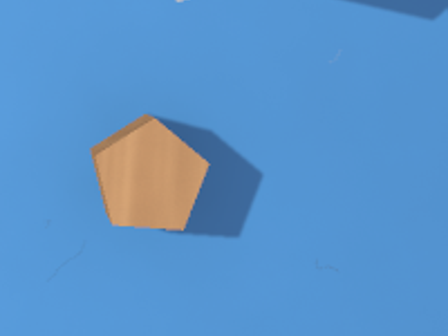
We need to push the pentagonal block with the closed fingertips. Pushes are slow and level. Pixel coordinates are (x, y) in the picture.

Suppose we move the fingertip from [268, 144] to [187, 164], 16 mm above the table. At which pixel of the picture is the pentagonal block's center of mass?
[146, 174]

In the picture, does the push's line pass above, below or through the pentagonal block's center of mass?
Through it

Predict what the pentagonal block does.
It slides along with almost no turn.
